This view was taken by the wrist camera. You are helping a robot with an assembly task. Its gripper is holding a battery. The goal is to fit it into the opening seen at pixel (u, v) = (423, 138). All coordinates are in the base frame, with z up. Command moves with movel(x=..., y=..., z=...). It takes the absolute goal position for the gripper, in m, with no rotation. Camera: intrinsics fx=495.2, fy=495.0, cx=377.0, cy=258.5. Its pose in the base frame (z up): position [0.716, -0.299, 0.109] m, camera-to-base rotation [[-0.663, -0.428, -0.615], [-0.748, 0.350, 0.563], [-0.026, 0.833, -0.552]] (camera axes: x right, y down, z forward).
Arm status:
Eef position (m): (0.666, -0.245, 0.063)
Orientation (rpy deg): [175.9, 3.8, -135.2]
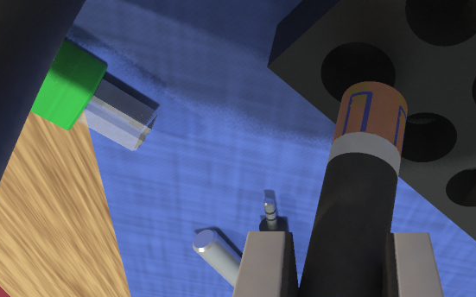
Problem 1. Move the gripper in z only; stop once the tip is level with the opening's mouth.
movel(x=0.666, y=-0.245, z=0.056)
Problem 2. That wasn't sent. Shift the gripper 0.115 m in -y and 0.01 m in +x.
movel(x=0.676, y=-0.360, z=0.063)
